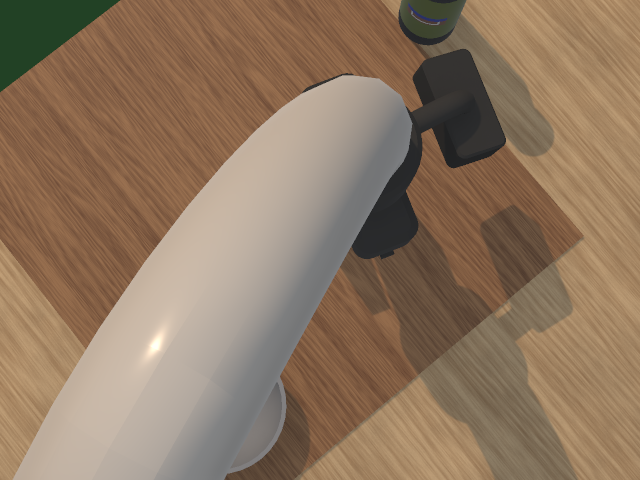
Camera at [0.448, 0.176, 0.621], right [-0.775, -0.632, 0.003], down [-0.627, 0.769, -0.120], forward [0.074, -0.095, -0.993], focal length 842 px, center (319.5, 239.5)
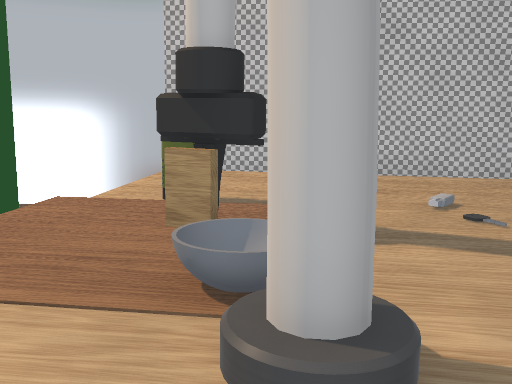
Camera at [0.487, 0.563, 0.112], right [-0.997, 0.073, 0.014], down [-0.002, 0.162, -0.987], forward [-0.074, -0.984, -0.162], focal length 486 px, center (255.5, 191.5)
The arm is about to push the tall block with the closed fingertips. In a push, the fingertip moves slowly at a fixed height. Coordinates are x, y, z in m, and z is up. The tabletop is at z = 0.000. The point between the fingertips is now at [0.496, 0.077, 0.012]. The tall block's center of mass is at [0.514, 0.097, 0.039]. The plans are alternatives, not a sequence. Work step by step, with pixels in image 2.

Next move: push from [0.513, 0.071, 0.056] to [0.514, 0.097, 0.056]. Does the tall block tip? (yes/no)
Center of mass: [191, 188]
Path: [193, 167] to [191, 170]
The push is 0.056 m up, and the edge of the base is 0.008 m past the center of mass.
Tipping takes table friction over about 0.1, and most tables have more.
Answer: yes

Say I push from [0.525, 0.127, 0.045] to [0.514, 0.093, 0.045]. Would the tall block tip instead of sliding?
Center of mass: [191, 188]
Path: [176, 187] to [191, 181]
The push is 0.045 m up, and the edge of the base is 0.008 m past the center of mass.
Tipping takes table friction over about 0.2, and most tables have more.
Answer: Yes
